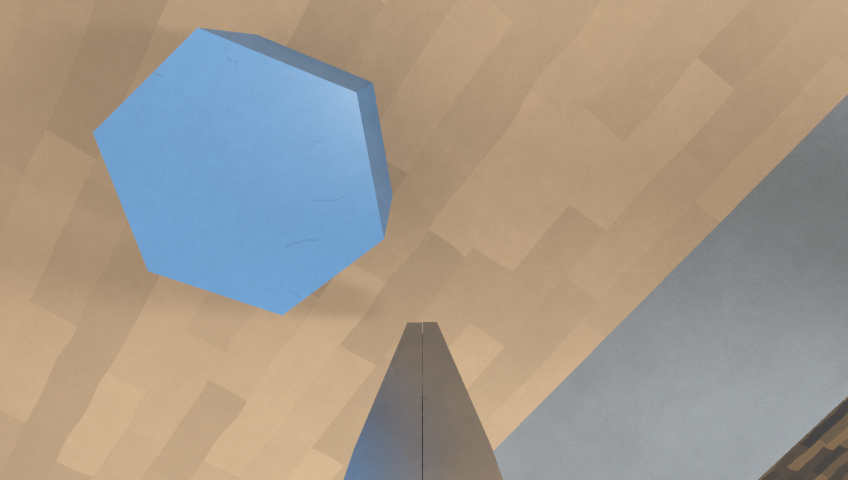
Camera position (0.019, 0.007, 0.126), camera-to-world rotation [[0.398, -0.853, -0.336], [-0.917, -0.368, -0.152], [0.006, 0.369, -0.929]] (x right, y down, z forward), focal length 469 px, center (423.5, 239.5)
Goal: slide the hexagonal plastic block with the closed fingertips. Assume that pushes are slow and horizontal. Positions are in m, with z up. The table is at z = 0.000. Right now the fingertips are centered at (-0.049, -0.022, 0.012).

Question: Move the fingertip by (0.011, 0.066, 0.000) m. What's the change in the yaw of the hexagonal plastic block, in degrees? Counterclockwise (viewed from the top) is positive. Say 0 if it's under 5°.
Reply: -49
